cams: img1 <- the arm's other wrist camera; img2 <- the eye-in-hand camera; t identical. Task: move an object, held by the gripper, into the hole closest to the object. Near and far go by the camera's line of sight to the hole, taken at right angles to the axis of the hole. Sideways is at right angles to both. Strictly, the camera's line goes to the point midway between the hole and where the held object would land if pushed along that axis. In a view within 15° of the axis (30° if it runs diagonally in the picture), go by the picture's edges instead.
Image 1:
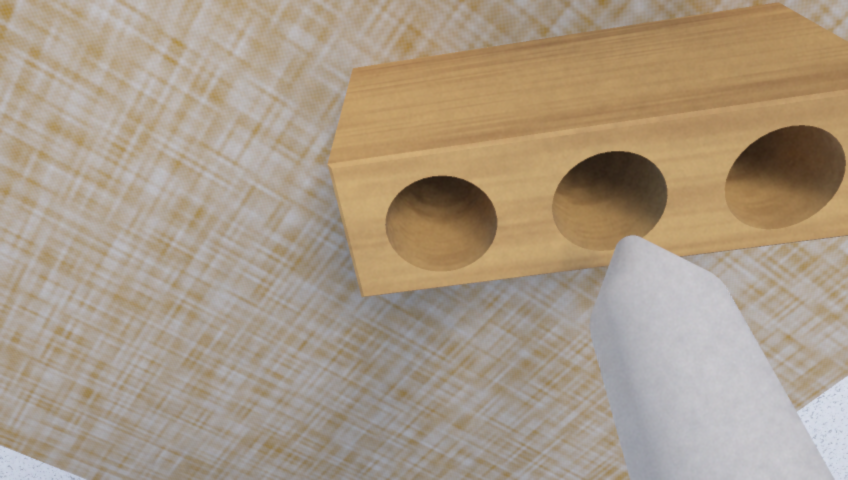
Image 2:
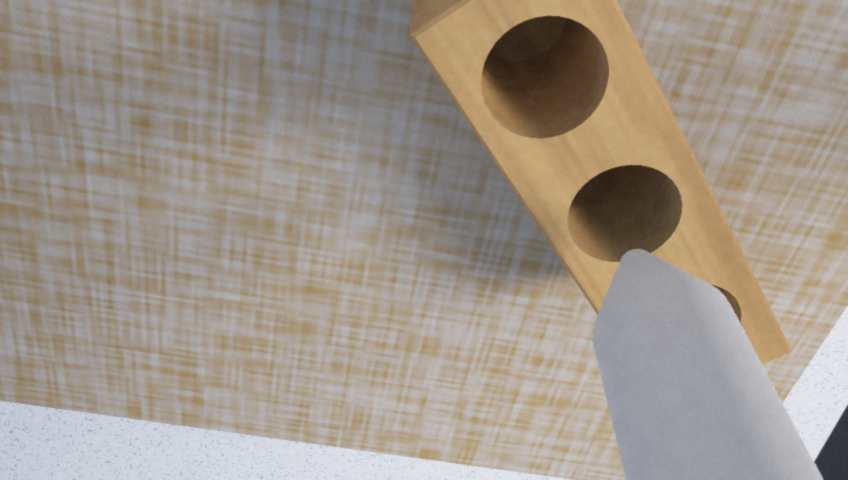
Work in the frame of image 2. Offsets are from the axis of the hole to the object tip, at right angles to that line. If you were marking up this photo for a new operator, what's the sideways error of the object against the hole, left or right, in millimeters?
Left, 2.0 mm
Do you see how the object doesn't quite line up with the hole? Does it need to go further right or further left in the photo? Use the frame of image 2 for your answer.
It needs to go further right.
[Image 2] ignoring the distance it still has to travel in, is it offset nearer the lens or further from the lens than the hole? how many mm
further from the lens, 1.1 mm
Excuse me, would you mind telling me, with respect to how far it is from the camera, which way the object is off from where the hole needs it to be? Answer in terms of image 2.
Too far from the camera
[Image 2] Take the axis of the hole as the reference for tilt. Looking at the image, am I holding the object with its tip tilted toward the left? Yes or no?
No
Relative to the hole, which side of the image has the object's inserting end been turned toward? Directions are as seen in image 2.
Right
